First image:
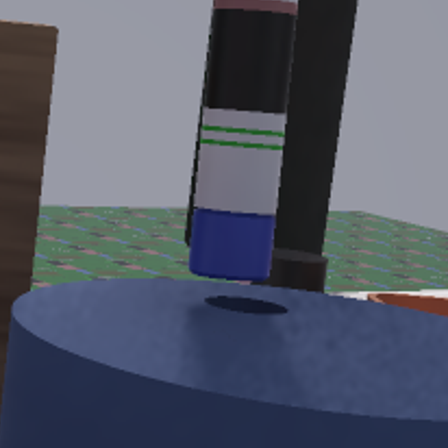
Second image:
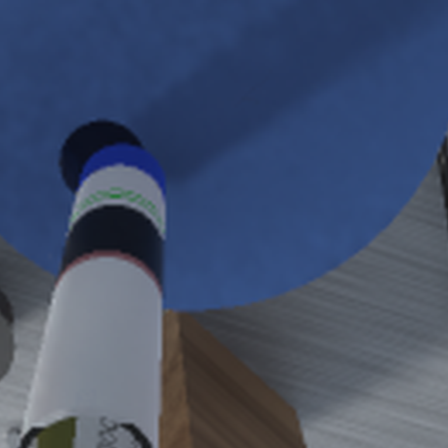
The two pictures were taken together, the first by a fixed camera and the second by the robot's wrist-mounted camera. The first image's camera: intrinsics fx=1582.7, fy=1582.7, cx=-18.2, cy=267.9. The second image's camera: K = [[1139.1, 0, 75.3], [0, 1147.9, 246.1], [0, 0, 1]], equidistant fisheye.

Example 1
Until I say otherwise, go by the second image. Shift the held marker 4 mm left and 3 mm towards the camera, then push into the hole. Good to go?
No. Tilt the held marker's rear end 2° right and 3° towards the camera, pivoting on its leading end. Then make that move, and push it straight in.
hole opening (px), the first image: [246, 305]
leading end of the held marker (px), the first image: [228, 276]
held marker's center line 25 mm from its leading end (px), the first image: [240, 158]
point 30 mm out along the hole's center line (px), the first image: [264, 165]
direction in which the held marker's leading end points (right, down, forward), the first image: [-0.08, 0.99, 0.11]
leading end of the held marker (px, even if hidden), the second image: [123, 183]
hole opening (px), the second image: [102, 162]
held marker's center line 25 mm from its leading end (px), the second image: [117, 229]
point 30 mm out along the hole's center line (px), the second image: [99, 206]
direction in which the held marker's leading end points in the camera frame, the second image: [0.08, -0.38, 0.92]
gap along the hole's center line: 6 mm
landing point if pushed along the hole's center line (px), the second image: [123, 175]
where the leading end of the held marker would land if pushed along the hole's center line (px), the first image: [224, 304]
